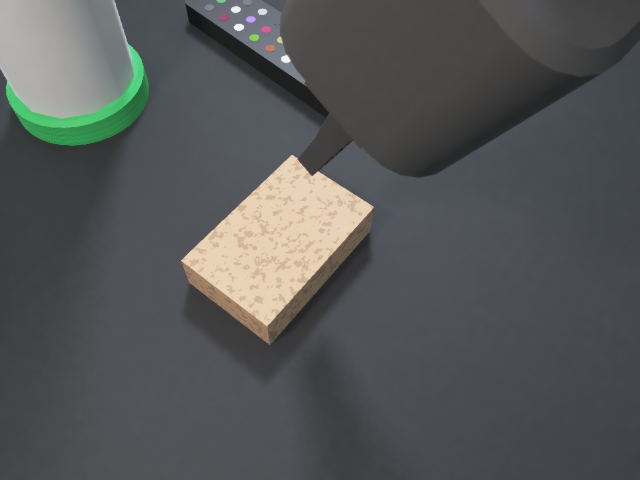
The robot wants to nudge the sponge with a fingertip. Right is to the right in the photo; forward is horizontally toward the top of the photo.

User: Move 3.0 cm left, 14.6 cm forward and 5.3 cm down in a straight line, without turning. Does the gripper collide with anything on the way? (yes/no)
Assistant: no
